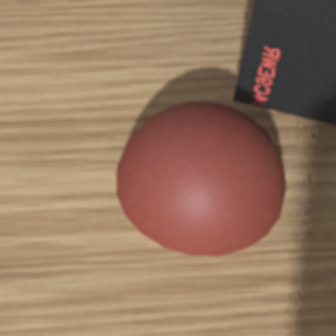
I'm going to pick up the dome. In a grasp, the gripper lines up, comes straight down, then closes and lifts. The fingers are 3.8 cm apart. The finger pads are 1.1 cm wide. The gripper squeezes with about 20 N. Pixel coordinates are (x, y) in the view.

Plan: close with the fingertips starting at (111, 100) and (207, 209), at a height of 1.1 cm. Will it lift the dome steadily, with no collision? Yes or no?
No
